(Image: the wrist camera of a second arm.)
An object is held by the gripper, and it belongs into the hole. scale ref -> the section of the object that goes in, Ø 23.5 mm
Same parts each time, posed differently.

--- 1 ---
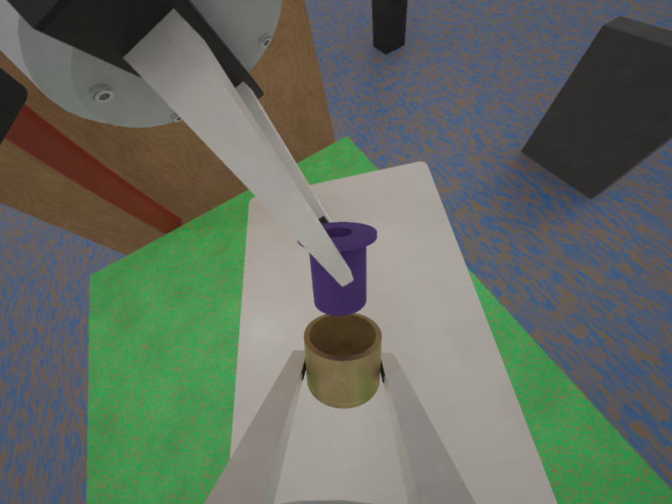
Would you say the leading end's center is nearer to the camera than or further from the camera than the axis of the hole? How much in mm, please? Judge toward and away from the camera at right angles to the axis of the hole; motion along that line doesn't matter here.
further, 6.8 mm
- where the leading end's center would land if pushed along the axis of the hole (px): (340, 323)
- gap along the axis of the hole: 12.4 mm

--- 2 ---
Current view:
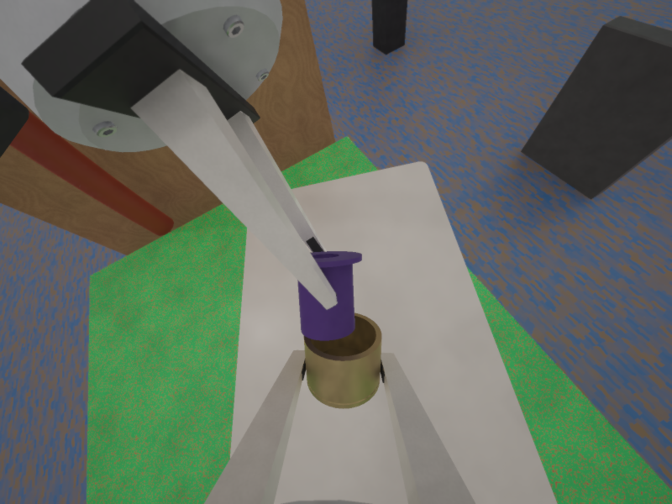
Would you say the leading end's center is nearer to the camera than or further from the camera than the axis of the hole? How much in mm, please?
further, 0.8 mm
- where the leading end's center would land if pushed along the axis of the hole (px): (328, 331)
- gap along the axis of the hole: 2.3 mm

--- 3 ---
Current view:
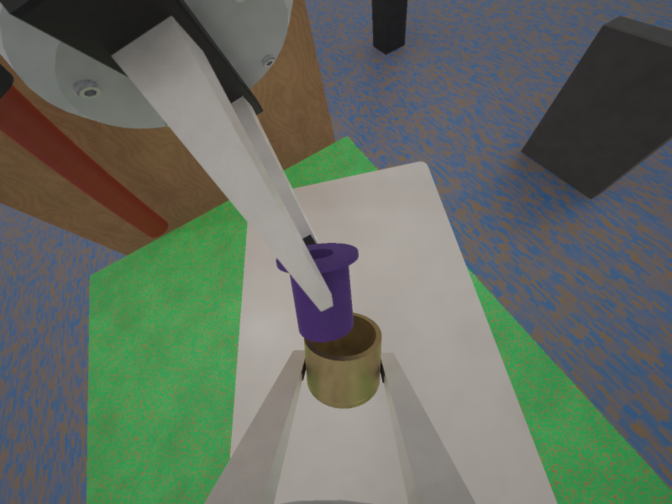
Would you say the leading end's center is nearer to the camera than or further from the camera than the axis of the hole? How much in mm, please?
nearer, 0.8 mm
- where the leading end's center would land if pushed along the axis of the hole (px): (326, 334)
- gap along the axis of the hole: 5.0 mm

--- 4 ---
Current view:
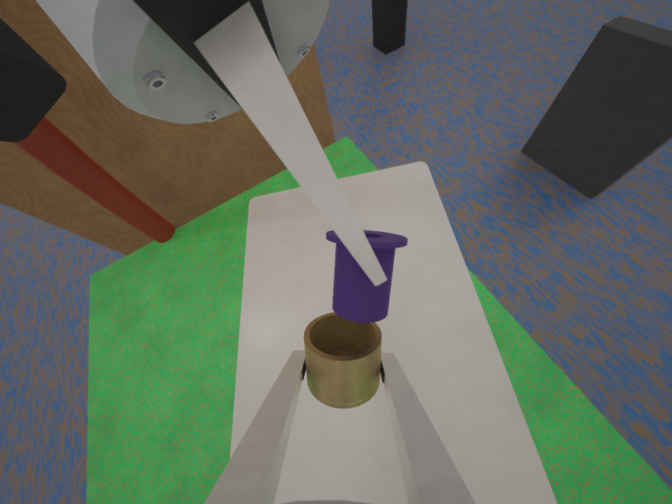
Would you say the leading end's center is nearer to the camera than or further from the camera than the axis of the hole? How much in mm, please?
further, 0.9 mm
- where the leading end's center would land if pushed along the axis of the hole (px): (359, 331)
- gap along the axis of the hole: 11.4 mm

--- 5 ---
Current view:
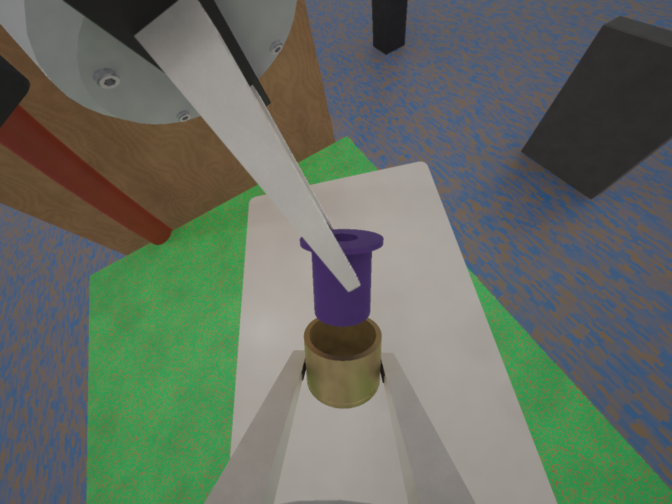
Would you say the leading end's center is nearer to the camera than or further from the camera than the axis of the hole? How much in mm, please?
0.0 mm
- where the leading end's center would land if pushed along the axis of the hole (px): (342, 332)
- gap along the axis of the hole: 11.2 mm

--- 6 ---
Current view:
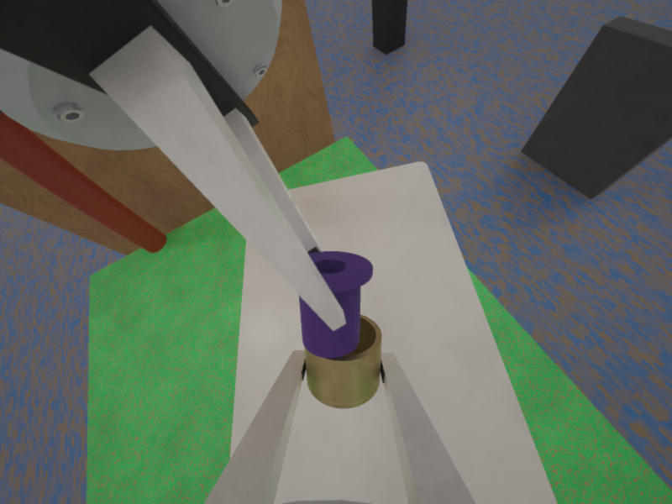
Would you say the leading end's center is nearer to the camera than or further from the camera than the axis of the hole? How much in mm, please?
nearer, 5.5 mm
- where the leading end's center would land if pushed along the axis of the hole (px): (331, 340)
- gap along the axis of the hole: 2.3 mm

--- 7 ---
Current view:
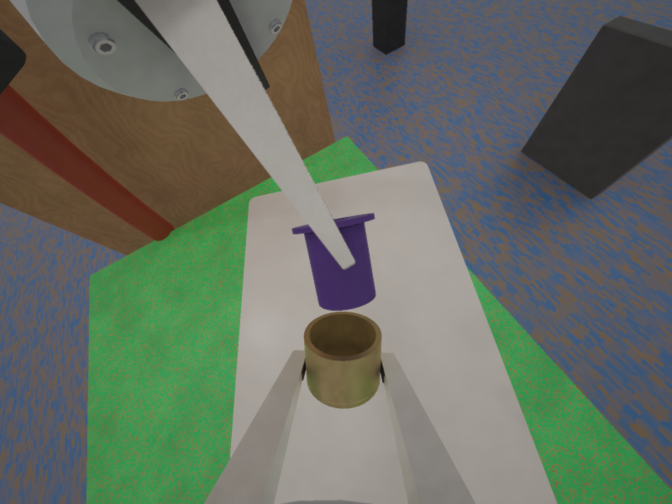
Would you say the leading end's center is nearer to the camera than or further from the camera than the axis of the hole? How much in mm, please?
nearer, 2.0 mm
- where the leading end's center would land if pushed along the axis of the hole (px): (347, 335)
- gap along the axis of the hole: 18.0 mm

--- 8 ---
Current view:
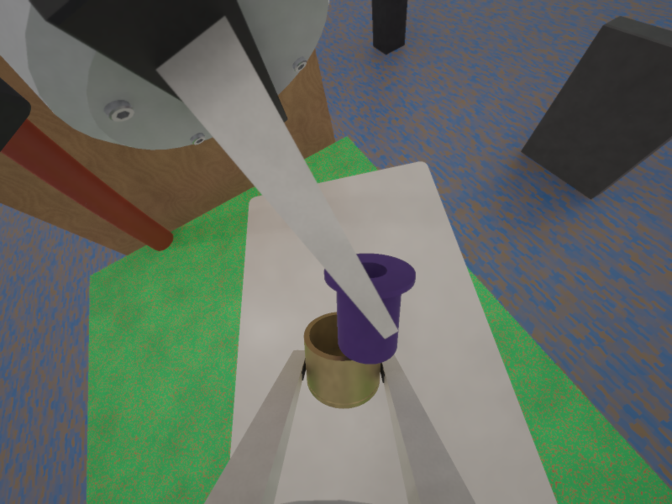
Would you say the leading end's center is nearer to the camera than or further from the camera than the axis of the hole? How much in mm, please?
nearer, 7.2 mm
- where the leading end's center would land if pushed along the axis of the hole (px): (367, 344)
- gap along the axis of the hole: 1.8 mm
